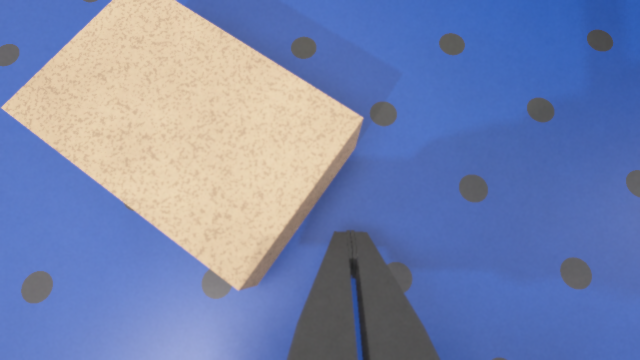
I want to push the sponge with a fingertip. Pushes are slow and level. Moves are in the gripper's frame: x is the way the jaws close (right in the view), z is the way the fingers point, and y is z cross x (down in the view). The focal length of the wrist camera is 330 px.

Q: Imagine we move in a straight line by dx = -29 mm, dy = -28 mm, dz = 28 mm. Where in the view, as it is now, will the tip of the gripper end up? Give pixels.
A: (275, 137)

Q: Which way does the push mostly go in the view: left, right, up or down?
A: up

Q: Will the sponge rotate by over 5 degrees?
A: Yes
